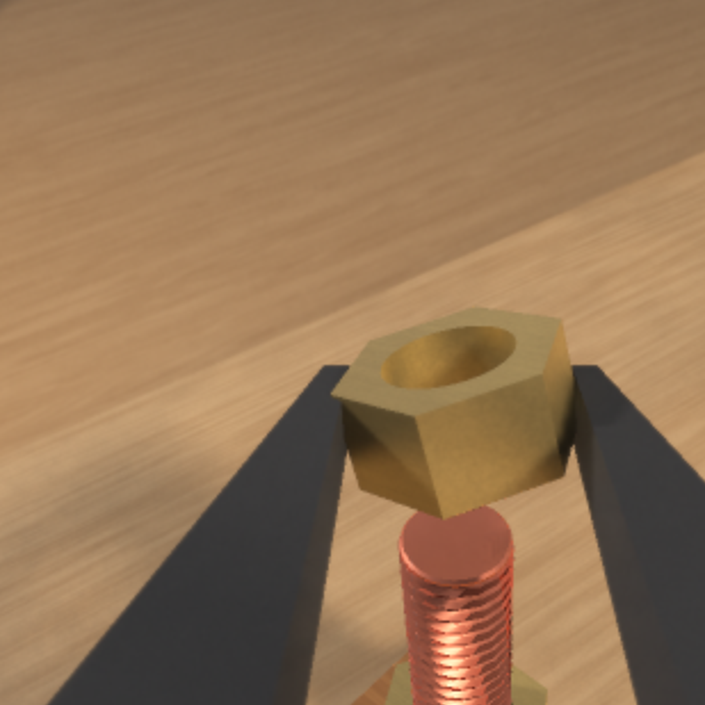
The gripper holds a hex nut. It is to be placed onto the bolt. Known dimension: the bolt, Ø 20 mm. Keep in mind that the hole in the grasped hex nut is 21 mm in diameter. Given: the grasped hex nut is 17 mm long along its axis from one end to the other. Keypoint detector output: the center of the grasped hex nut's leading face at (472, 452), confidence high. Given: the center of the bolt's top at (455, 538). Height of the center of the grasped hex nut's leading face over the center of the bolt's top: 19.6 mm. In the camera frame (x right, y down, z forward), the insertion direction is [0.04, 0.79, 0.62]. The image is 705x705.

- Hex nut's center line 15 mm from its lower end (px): (451, 367)
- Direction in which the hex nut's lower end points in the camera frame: [0.23, 0.89, 0.39]
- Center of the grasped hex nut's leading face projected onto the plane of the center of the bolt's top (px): (474, 537)
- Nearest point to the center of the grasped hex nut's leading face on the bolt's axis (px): (452, 452)
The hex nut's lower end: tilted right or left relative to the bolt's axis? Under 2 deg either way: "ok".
Right
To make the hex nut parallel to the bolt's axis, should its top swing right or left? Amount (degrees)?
Right, 11 deg
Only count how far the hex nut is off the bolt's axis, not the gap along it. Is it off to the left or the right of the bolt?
right
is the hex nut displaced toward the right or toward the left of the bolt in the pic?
toward the right
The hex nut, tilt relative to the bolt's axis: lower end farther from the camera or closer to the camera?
Closer
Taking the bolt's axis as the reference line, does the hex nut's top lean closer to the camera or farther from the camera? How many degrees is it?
Farther, 14 deg
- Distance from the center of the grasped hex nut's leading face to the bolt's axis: 3 mm
